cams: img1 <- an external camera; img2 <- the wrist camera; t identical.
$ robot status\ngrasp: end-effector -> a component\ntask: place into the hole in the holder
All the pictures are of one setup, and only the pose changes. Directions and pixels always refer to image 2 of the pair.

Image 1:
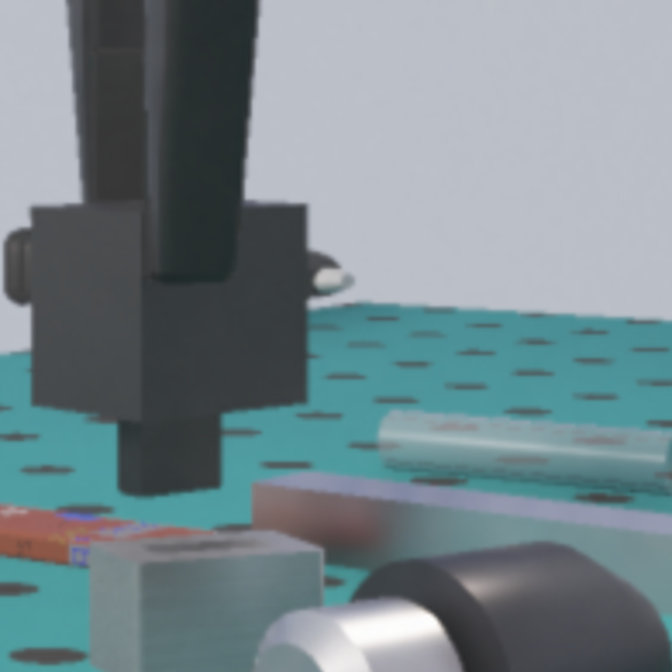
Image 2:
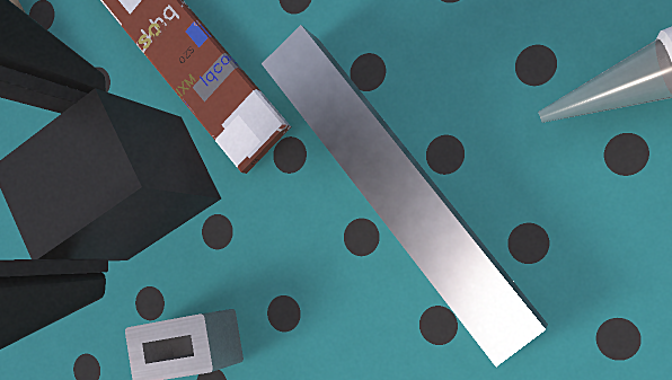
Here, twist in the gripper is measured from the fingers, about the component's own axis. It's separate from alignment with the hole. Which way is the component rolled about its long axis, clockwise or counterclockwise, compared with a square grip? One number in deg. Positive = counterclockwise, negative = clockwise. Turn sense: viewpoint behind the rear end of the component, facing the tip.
29

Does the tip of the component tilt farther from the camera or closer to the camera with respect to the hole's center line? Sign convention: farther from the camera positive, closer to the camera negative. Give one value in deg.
0

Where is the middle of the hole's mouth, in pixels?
(167,349)

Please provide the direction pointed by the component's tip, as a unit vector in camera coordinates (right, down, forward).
[0.28, 0.00, 0.96]

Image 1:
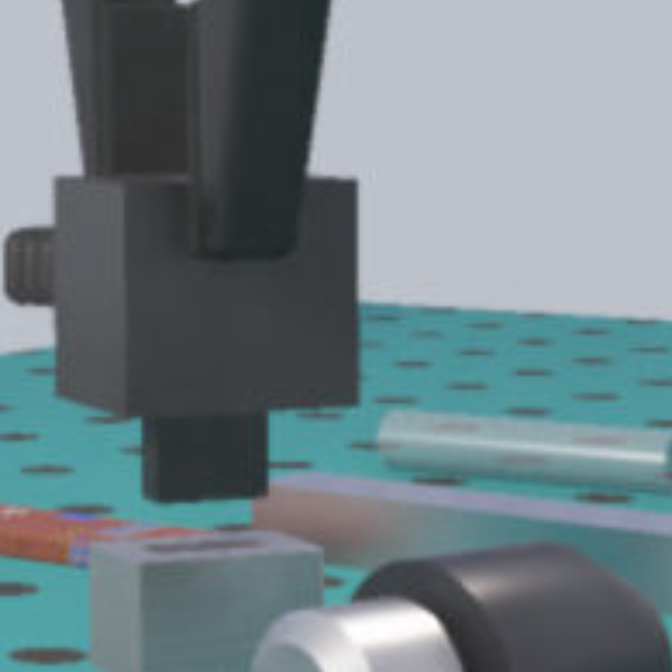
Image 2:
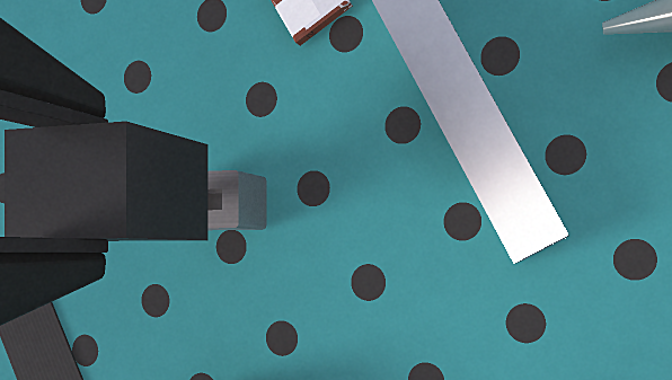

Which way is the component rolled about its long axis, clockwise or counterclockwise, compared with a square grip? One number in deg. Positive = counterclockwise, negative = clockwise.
0

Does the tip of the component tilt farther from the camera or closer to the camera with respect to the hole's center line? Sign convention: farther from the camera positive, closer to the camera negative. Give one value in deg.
0

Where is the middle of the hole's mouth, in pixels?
(197,199)

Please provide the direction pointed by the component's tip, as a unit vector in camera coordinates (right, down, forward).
[0.28, 0.00, 0.96]

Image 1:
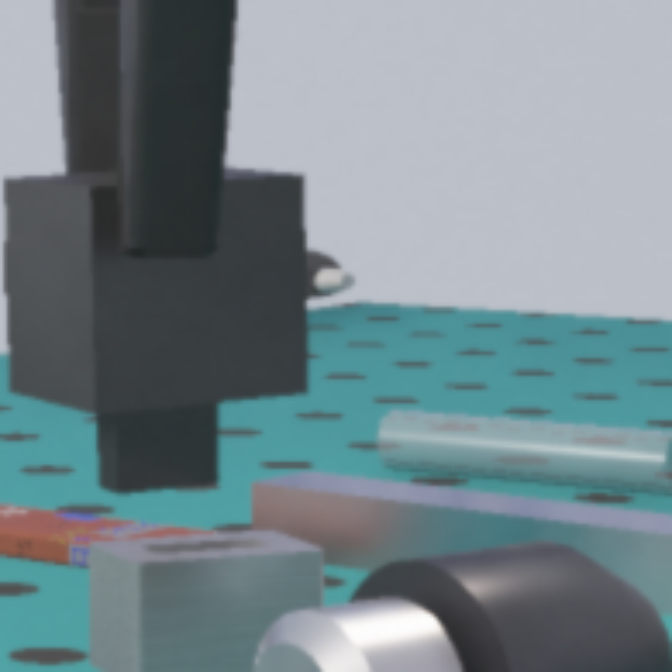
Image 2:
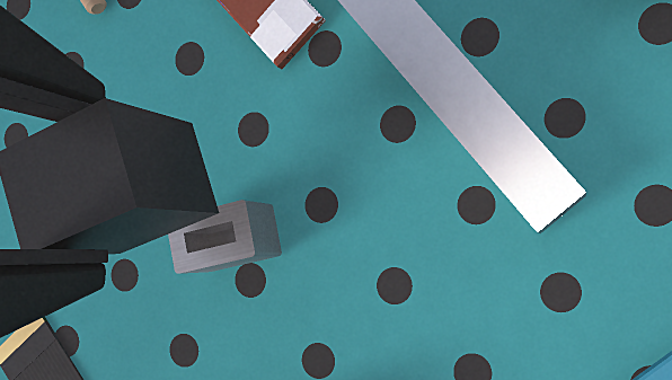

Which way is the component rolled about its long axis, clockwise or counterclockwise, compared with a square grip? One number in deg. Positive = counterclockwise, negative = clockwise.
18

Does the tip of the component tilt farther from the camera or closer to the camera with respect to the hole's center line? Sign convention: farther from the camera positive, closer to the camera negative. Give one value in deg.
-1

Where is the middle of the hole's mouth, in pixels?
(209,237)

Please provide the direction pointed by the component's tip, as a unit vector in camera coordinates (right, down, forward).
[0.30, -0.02, 0.95]

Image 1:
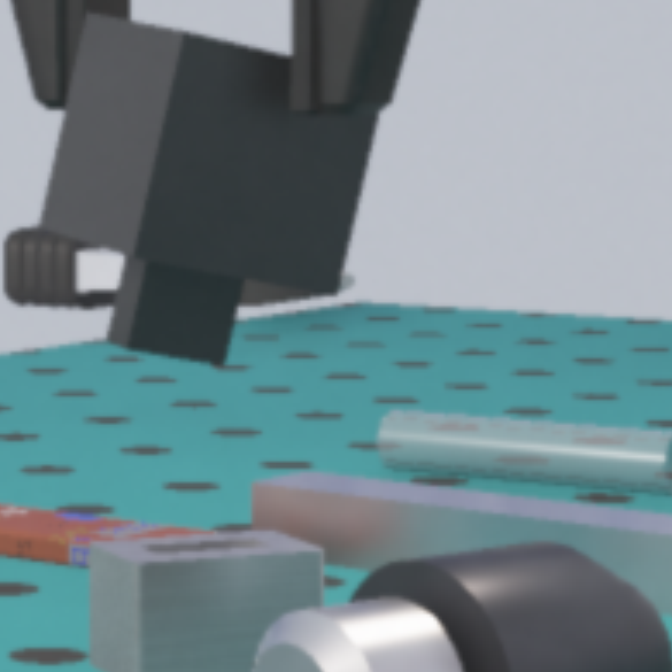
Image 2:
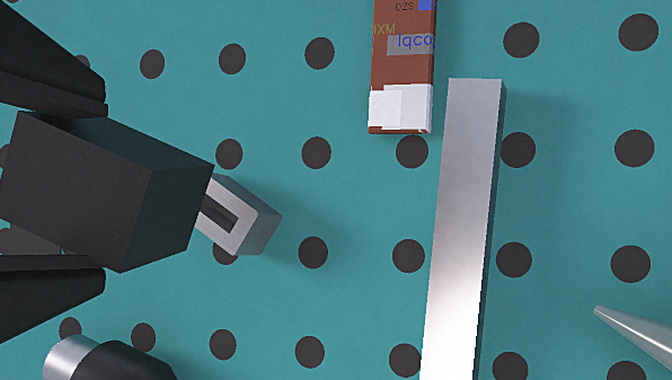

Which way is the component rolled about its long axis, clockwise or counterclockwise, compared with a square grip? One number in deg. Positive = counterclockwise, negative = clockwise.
-24

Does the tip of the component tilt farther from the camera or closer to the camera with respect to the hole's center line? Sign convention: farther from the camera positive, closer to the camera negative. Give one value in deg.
9

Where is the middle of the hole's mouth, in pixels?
(215,211)

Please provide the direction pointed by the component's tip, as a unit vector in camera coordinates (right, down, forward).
[0.15, -0.18, 0.97]
